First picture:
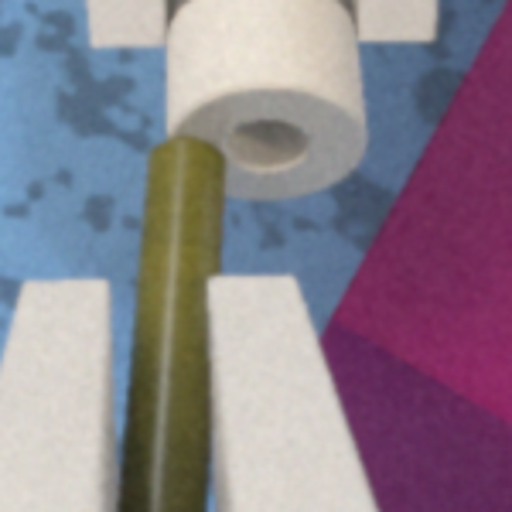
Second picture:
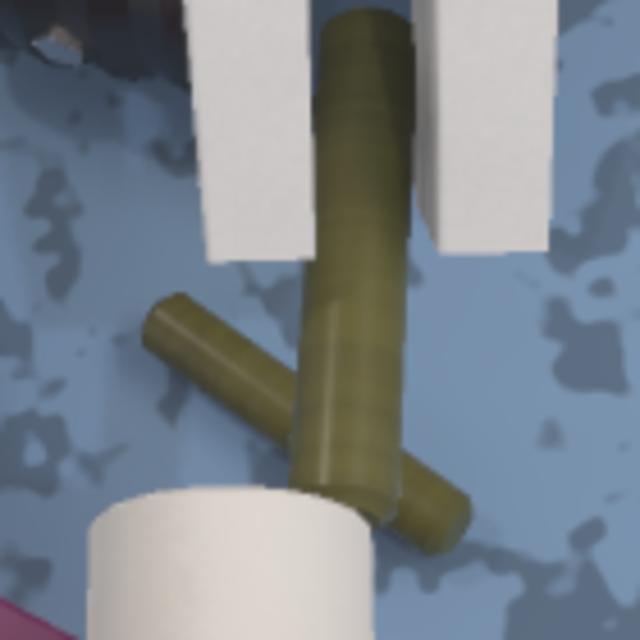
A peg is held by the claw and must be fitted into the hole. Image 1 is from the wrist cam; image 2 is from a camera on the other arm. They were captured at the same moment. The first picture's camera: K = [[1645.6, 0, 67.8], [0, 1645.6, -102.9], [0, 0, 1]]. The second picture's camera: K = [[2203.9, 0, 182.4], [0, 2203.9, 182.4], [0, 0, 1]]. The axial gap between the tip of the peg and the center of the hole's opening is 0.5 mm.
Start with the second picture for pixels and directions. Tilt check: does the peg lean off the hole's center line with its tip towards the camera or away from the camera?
towards
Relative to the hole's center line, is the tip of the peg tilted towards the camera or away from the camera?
towards
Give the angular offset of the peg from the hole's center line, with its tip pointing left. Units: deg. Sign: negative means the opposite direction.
+4
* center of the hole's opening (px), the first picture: (266, 146)
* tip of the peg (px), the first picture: (187, 150)
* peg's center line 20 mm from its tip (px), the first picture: (173, 356)
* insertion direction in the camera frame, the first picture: [0.04, -0.72, 0.70]
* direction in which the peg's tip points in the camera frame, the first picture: [0.11, -0.77, 0.62]
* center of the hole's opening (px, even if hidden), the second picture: (230, 528)
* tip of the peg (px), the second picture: (341, 521)
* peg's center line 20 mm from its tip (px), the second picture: (356, 253)
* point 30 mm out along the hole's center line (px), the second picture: (231, 119)
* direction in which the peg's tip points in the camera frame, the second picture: [-0.09, 0.85, -0.51]
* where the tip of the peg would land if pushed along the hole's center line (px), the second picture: (341, 527)
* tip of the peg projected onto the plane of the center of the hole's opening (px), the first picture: (187, 146)
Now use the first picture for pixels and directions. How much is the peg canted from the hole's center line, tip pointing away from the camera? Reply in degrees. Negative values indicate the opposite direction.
-5
